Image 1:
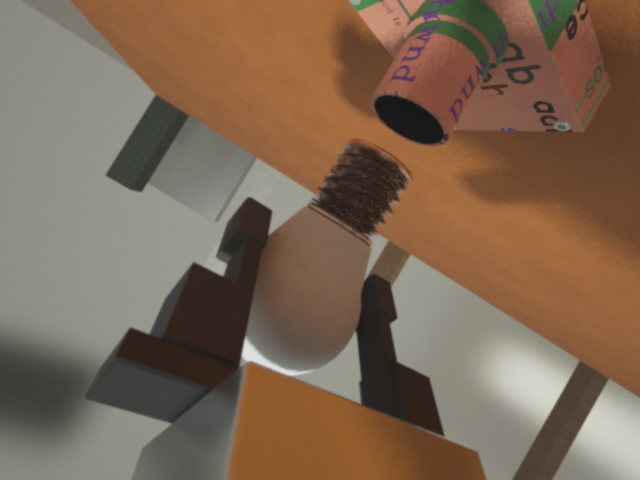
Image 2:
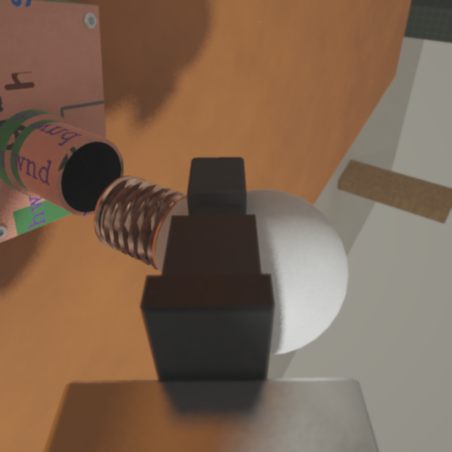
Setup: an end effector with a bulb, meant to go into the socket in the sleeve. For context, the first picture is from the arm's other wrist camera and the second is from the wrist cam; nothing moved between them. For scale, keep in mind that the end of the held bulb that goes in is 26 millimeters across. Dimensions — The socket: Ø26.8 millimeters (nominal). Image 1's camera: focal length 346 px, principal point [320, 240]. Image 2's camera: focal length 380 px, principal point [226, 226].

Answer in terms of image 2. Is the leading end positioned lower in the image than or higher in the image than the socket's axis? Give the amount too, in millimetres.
lower, 6.4 mm

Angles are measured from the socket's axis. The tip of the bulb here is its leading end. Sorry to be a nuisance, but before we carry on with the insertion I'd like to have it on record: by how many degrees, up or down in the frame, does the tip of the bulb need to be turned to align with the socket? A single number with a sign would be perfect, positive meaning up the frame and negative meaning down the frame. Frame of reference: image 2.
+2°

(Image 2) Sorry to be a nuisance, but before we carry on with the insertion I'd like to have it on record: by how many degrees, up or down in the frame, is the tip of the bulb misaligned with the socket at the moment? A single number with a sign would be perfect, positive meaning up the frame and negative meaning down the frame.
-2°

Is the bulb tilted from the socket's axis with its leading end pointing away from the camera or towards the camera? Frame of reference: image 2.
towards
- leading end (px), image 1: [380, 160]
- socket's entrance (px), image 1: [407, 121]
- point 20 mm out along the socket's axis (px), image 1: [378, 170]
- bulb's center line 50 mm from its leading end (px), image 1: [298, 289]
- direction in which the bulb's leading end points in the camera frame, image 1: [0.53, -0.85, -0.02]
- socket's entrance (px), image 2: [93, 177]
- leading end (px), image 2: [120, 210]
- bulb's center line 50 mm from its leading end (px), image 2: [249, 263]
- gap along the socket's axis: 18.6 mm
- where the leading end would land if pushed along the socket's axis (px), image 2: [84, 193]
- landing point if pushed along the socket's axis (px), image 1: [409, 112]

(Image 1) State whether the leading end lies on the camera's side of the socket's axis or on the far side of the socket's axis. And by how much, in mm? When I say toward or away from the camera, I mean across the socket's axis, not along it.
camera's side, 6.3 mm

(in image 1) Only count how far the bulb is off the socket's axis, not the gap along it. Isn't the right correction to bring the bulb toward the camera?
No
